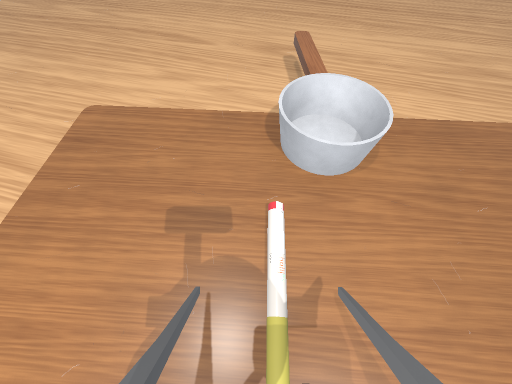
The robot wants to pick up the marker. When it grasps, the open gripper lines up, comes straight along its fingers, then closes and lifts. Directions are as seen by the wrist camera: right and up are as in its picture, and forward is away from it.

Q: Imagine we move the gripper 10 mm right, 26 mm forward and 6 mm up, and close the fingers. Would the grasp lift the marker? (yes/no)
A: yes

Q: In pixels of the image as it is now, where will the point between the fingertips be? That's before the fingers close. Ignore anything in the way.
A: (279, 270)

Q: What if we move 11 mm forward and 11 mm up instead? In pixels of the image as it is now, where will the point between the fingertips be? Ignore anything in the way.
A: (268, 269)

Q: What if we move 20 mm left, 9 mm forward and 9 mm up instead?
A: (242, 273)

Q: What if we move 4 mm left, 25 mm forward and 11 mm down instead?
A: (262, 291)

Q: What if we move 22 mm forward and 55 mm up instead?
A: (267, 213)

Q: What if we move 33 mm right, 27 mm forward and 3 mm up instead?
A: (305, 273)
